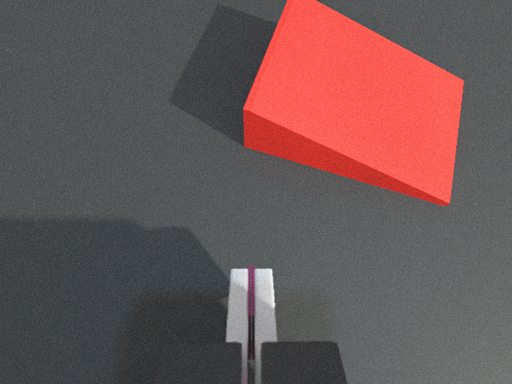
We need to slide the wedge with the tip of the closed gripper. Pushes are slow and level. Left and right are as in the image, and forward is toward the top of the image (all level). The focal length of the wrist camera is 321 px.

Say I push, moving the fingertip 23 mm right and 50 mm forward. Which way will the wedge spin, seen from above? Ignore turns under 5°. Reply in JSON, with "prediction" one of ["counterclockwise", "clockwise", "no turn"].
{"prediction": "no turn"}
